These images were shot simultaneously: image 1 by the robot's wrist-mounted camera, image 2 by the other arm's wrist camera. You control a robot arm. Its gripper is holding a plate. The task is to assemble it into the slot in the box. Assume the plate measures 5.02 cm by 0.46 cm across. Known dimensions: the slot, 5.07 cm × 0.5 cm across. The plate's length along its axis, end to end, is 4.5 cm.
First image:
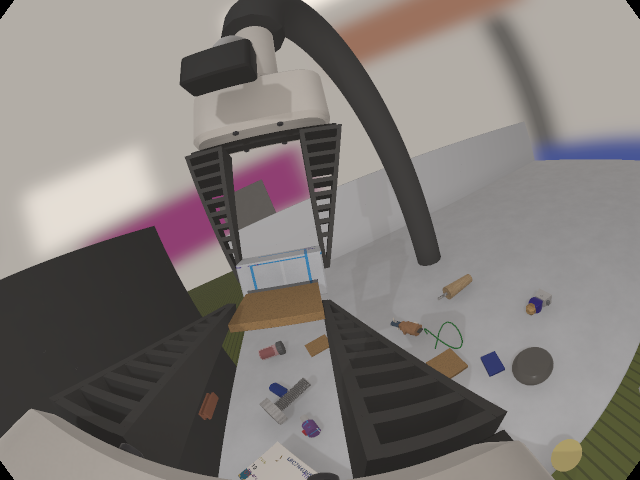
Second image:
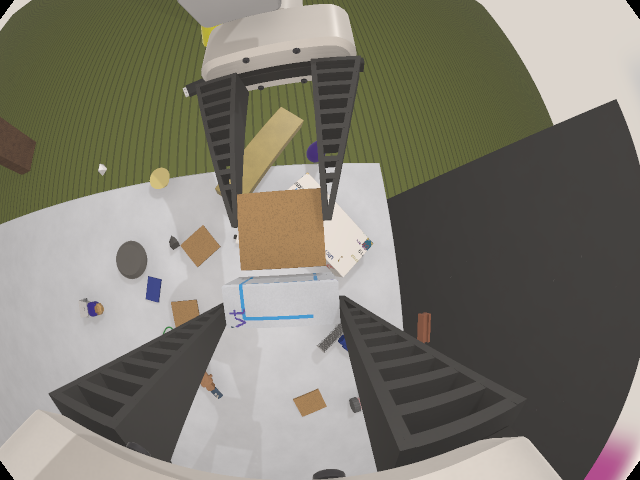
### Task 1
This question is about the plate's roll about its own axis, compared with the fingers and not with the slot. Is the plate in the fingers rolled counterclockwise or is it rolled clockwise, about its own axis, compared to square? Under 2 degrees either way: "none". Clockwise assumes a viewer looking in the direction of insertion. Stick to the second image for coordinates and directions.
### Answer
Counterclockwise

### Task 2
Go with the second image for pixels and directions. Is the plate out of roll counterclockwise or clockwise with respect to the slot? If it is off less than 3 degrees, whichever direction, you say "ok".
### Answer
ok

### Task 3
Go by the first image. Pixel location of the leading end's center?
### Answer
(281, 291)

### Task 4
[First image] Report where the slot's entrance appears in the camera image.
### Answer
(282, 288)

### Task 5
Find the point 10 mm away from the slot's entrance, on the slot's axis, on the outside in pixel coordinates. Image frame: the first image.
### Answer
(281, 293)

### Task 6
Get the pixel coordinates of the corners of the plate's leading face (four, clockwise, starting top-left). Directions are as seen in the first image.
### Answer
(245, 293), (317, 282), (319, 288), (247, 300)

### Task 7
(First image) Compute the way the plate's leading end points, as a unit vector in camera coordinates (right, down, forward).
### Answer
[-0.07, -0.15, 0.99]

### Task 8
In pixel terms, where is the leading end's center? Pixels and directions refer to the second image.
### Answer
(283, 268)

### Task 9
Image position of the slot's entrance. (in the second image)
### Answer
(283, 276)

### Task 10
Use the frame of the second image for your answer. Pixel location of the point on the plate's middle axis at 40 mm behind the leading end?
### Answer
(279, 200)

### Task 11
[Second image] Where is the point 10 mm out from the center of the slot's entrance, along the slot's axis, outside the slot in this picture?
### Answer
(282, 260)

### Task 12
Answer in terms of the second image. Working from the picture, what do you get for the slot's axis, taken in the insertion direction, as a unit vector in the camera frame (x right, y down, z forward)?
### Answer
[0.06, 1.00, 0.00]

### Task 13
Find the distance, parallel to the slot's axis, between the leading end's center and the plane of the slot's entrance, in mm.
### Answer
5.1 mm

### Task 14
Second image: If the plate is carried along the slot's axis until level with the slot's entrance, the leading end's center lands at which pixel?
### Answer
(283, 276)

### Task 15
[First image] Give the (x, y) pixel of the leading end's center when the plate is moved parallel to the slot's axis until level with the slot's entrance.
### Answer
(282, 288)

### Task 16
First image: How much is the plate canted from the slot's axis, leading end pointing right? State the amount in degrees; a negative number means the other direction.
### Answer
0
